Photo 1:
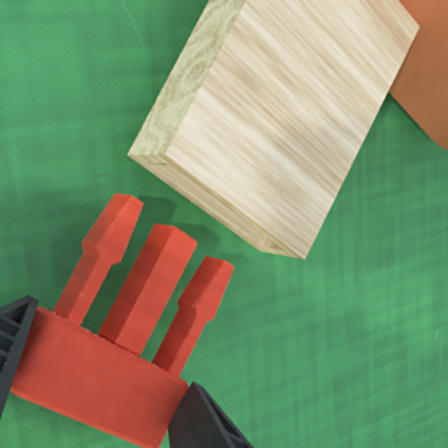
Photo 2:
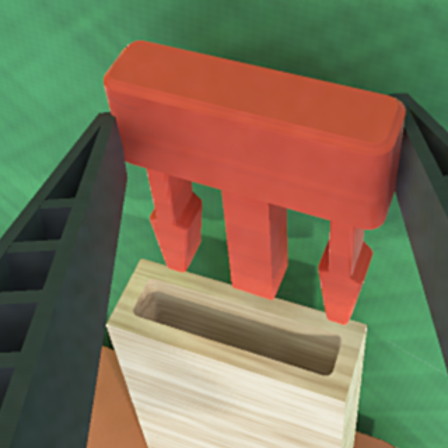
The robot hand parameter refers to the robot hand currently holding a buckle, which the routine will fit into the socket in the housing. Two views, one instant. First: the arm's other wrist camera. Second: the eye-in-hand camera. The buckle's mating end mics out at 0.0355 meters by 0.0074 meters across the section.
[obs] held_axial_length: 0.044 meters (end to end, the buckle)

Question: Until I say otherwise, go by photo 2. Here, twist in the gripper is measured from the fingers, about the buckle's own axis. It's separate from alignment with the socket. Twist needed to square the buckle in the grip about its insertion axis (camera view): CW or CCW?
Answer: CCW
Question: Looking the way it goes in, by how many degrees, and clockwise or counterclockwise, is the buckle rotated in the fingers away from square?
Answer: It's rotated 24° clockwise away from square.
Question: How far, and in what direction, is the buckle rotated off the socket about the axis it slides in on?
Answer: 2 degrees clockwise
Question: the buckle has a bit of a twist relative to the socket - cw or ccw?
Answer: cw
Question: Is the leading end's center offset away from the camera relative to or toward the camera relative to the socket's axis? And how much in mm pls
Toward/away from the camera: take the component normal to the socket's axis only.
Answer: 3.9 mm away
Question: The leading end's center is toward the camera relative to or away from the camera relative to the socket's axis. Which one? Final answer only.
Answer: Away
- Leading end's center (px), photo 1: [176, 231]
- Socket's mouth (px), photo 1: [218, 208]
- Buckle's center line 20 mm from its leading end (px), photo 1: [134, 314]
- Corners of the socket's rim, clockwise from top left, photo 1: [146, 163], [168, 163], [285, 250], [260, 246]
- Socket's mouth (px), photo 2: [234, 324]
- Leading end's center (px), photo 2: [260, 277]
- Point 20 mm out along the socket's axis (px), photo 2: [227, 258]
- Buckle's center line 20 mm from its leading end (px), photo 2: [255, 204]
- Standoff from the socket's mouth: 7.8 mm
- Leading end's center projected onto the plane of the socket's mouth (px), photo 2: [262, 302]
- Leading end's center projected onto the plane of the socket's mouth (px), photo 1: [193, 200]
